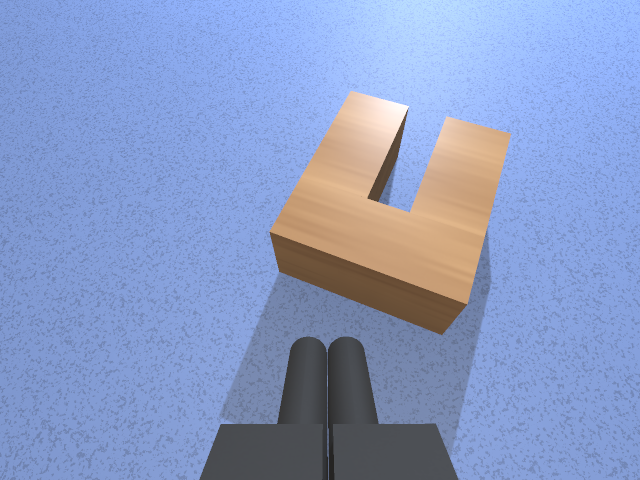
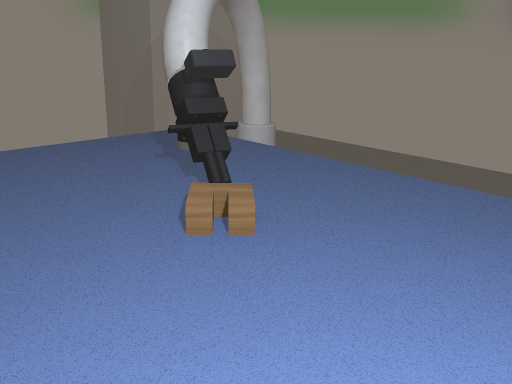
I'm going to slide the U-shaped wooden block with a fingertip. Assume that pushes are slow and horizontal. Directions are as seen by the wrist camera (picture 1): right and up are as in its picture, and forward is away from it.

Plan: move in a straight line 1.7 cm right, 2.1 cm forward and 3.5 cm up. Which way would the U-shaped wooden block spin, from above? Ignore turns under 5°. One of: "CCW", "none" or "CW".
none
